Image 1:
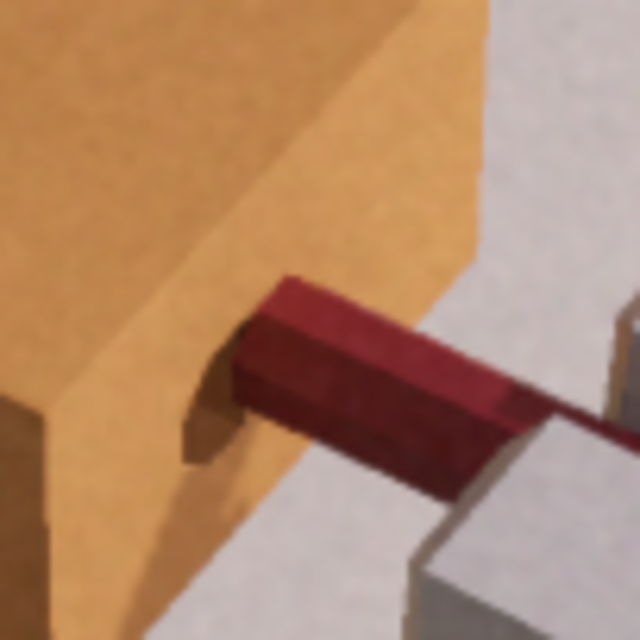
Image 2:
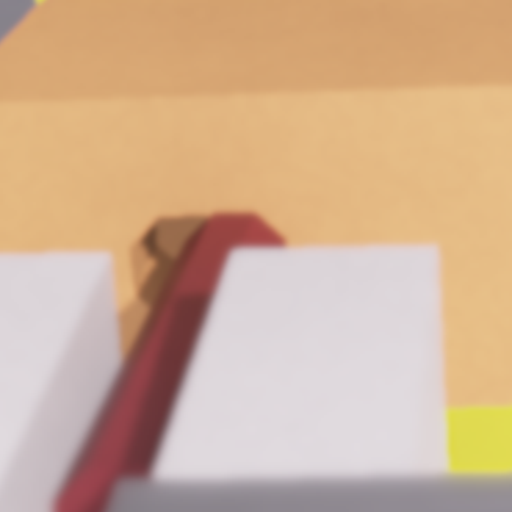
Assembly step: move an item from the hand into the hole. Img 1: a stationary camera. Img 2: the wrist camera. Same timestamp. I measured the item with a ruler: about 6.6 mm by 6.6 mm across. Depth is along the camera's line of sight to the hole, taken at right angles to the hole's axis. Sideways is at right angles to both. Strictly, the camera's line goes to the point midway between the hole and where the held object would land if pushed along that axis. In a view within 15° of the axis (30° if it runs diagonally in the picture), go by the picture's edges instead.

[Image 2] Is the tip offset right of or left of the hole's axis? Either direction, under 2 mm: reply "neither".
Right

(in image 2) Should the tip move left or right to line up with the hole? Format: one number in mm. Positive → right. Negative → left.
-2.7

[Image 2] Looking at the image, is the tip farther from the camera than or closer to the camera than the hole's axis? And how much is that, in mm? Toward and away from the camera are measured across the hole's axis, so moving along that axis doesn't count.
Closer, 2.1 mm

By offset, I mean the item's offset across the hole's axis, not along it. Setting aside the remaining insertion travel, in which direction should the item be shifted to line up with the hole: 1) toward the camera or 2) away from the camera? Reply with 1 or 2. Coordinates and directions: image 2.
2
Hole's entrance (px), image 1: (227, 393)
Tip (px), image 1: (270, 341)
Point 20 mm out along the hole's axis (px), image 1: (593, 567)
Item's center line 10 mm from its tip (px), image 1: (449, 426)
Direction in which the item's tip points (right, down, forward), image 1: [-0.83, -0.44, 0.35]
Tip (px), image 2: (236, 259)
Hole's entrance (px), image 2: (187, 270)
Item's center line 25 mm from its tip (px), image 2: (152, 453)
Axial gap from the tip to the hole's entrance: 0.2 mm
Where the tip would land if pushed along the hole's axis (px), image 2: (237, 258)
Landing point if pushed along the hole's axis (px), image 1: (266, 339)

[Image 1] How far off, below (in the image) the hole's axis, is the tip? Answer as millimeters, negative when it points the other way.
-3.1

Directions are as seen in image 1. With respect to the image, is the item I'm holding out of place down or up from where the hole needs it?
up
